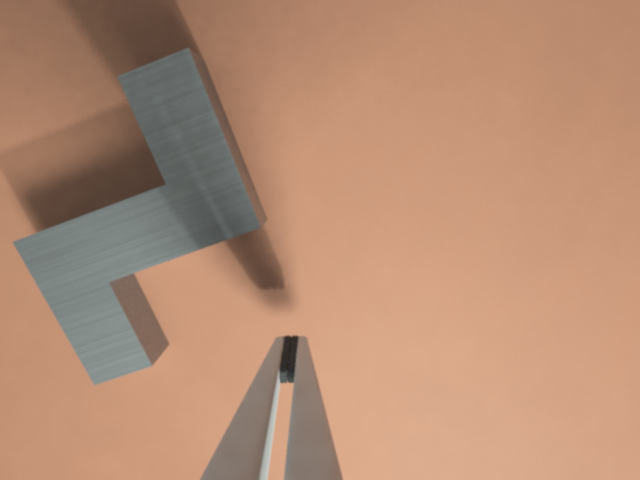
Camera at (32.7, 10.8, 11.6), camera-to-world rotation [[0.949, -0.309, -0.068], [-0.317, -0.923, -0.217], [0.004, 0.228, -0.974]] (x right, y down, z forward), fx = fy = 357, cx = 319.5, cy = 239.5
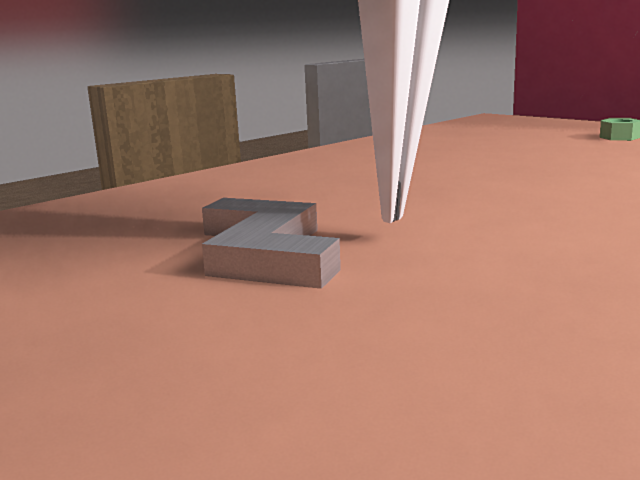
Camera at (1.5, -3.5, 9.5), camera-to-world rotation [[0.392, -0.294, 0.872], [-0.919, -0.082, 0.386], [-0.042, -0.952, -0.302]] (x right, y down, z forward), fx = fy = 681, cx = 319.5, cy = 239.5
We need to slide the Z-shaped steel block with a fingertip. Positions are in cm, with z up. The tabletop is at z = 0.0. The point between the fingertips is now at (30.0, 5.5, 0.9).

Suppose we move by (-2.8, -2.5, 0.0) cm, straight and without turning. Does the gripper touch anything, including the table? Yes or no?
No
